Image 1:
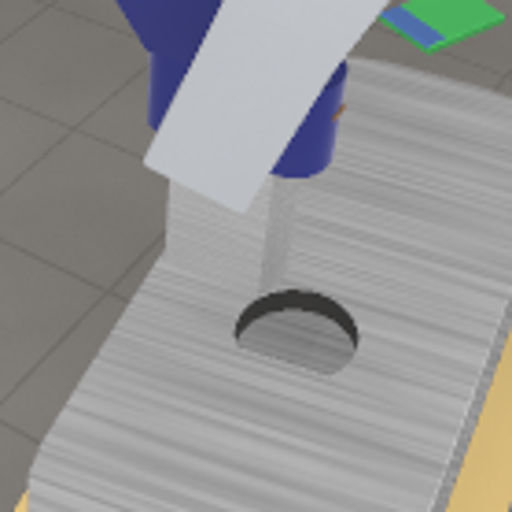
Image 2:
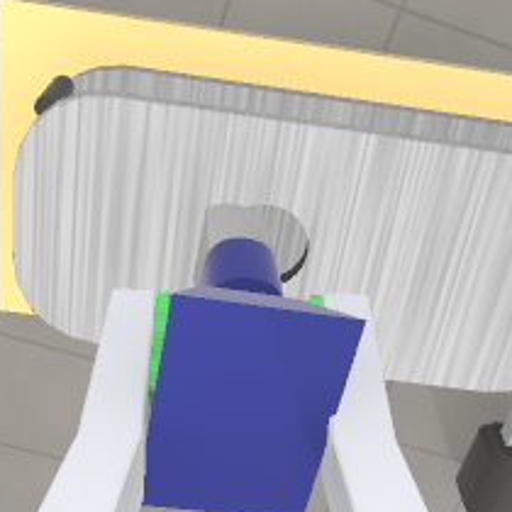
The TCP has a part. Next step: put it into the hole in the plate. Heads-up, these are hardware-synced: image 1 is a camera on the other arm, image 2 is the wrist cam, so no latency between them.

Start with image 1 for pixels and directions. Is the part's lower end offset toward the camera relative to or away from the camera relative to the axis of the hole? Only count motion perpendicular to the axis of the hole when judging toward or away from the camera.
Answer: toward
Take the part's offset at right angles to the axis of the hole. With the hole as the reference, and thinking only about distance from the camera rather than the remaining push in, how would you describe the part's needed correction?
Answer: Further from the camera
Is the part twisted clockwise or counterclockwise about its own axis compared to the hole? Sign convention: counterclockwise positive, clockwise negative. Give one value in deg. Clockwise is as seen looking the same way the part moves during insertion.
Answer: -3
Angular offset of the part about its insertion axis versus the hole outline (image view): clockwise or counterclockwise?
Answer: clockwise
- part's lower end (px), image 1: (226, 261)
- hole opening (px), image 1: (296, 334)
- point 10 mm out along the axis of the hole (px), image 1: (299, 289)
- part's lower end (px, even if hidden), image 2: (225, 245)
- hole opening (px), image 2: (262, 247)
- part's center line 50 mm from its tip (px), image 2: (242, 409)
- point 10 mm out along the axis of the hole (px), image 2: (263, 267)
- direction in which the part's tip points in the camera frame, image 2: [-0.06, -0.55, 0.83]
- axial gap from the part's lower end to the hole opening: 20 mm
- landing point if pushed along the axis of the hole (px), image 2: (228, 204)
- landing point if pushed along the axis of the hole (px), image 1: (225, 357)
